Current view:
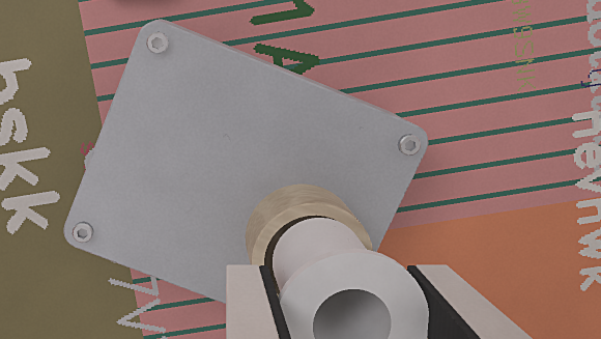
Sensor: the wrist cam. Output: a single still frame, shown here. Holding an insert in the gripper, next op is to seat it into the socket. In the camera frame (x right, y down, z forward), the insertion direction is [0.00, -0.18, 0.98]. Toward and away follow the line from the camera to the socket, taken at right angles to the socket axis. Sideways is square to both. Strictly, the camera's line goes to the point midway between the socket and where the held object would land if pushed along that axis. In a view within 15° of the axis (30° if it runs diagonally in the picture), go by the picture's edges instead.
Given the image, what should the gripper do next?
Move the insert 1 mm left. Then push it straight in.
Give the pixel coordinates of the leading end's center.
(318, 261)
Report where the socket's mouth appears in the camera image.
(312, 261)
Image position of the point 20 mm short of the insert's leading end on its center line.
(338, 300)
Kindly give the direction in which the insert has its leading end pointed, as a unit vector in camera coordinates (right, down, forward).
[0.00, -0.18, 0.98]
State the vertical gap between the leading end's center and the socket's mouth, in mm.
0
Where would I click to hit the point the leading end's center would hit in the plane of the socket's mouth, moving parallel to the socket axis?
(317, 260)
